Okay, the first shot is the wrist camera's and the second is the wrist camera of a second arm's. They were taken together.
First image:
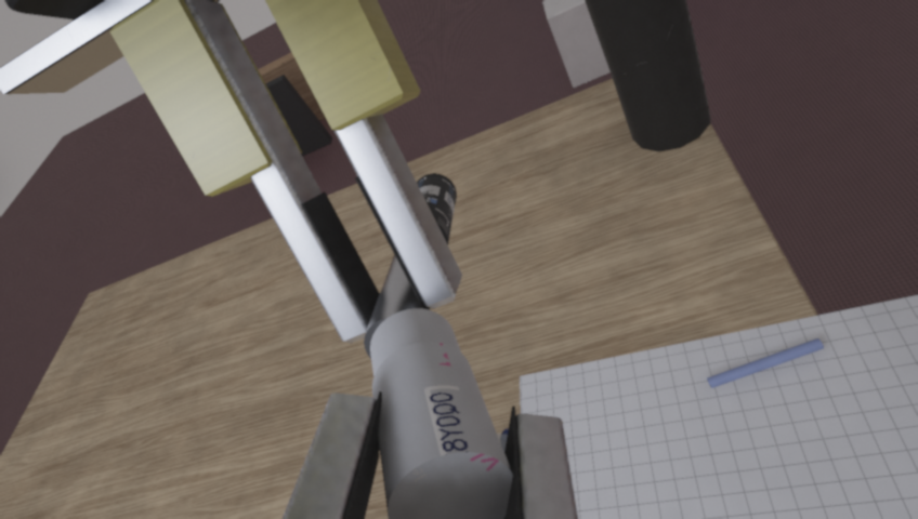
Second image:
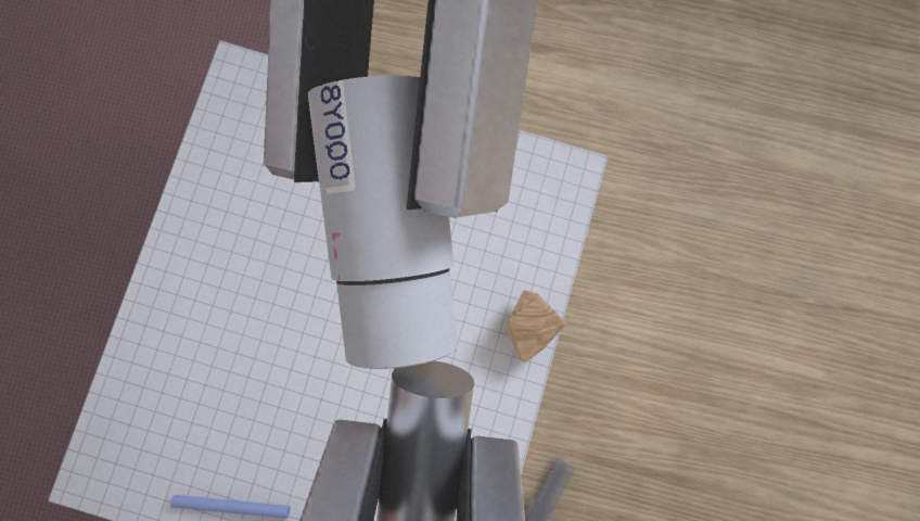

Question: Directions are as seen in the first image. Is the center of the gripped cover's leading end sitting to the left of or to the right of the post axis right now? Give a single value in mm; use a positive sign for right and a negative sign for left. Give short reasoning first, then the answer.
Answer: Leading end at x=412, y=344, post at x=394, y=344
Gap along the axis ≈ 4.4 mm
Pushed straight on, it lands at x=415, y=334
Its miss has a component of 17.7 px right
Scale that way ≈ 4.11 px/mm
Offset = 17.7 / 4.11 = 4.3 mm
So: 4.3

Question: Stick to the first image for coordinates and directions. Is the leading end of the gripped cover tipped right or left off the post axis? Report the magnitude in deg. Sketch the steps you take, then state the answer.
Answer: Leading end at x=412, y=344
30 mm back along its center line: x=435, y=434
If it were straight, that would be at x=393, y=432
The difference has a component of 41.3 px right
At about 5.25 px/mm, that's 41.3 / 5.25 = 7.9 mm
Its tail end leans asin(7.9 / 30) = 15° that way, so its leading end points left
So: left, 15 degrees

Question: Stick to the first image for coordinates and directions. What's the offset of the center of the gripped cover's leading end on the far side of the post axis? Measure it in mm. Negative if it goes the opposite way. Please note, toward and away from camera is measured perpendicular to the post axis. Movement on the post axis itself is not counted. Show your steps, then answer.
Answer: The first image: leading end at x=412, y=344, post at x=394, y=344
The second image: leading end at x=402, y=352, post at x=433, y=378
Let g be the gap along the axis, d the offset away from the first image's camera, and s the offset to the right in the first image
s ≈ 4.3 mm
In the first image it looks -1.1 mm out along the axis: 0.57 g + 0.82 d - 0.02 s = -1.1
In the second image it looks 3.8 mm out along the axis: 0.9 g + 0.33 d + 0.28 s = 3.8
Solving: g = 4.5 mm, d = -4.4 mm
So: -4.4
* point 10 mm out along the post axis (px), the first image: x=387, y=368
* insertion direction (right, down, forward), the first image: [0.05, -0.42, 0.91]
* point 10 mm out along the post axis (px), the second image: x=439, y=326
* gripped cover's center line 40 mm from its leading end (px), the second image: x=377, y=126
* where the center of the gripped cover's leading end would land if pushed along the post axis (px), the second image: x=399, y=375

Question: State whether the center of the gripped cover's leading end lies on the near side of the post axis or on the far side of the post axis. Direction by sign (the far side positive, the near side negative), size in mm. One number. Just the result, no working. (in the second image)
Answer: -0.3

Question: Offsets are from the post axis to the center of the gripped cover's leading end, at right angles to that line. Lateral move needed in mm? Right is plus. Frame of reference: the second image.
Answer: 6.1 mm
